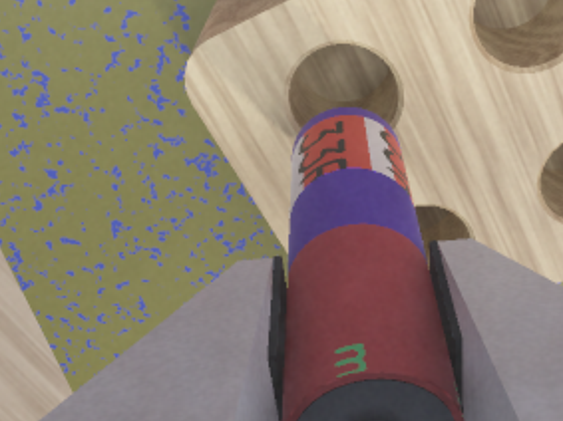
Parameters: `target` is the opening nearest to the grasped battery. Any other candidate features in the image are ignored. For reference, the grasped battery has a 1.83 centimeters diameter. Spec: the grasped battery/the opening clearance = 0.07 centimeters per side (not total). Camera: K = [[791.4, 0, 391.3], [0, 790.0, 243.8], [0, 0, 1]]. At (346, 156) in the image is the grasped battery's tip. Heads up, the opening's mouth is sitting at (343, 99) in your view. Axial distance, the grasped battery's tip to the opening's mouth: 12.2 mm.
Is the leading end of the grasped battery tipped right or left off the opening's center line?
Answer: Left

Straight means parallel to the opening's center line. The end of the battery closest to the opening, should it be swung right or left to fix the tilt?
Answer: It should be swung right.

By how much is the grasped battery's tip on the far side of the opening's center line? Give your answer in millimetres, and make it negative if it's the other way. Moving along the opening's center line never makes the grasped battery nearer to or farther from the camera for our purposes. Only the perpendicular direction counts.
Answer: 5.4

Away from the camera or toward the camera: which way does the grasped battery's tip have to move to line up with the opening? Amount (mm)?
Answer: Toward, 5.4 mm

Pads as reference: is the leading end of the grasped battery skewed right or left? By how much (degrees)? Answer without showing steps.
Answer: 0°
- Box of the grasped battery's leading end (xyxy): [292, 106, 400, 204]
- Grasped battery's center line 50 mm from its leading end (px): (365, 346)
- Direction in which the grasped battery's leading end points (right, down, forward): [-0.09, -0.53, 0.84]
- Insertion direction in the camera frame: [-0.06, -0.53, 0.85]
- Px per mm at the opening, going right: 5.6
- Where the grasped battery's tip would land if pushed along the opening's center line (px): (345, 127)
